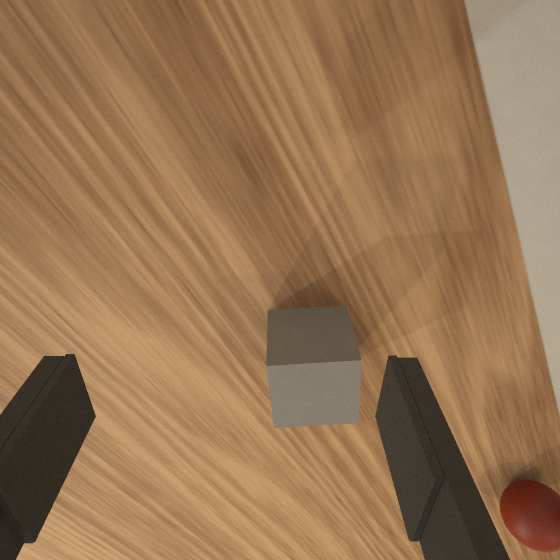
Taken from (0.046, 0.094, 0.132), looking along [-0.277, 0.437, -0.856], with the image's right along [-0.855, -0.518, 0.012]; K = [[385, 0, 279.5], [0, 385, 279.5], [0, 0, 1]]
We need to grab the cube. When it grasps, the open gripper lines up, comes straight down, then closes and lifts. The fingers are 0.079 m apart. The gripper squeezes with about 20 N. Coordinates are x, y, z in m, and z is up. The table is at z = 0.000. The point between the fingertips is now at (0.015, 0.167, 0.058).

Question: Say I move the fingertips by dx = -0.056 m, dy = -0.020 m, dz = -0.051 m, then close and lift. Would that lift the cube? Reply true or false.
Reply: false

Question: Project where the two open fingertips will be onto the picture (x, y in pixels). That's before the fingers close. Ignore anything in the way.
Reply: (295, 309) and (491, 310)

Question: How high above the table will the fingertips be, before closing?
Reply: 0.007 m
